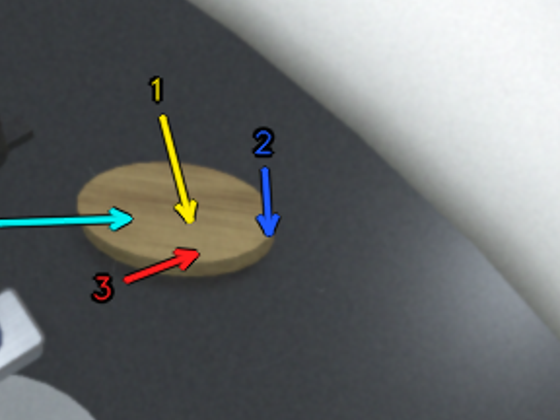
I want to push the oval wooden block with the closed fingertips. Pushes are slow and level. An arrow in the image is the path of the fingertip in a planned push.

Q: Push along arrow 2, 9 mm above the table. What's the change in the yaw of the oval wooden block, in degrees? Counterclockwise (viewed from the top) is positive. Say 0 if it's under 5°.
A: -21
